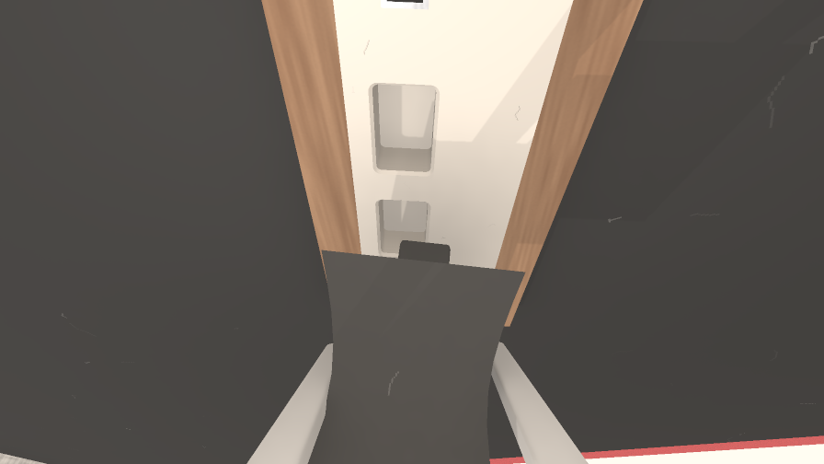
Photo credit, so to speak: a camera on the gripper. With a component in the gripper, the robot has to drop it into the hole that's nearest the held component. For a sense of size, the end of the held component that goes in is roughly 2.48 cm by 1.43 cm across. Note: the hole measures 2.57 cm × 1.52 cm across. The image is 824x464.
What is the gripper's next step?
Swing the component's back end 3° to the right and 19° nearer to the camera, pivoting on its leading end. Move the component 7.5 mm to the left. Then slide it straight in.
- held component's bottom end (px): (424,256)
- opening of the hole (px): (402,231)
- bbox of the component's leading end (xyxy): [401, 239, 449, 270]
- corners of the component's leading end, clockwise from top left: (401,239), (449,244), (444,270), (404,265)
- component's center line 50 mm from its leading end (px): (404,436)
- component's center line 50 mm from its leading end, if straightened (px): (418,429)
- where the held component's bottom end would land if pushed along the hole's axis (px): (425,232)
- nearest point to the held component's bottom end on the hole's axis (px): (400,255)
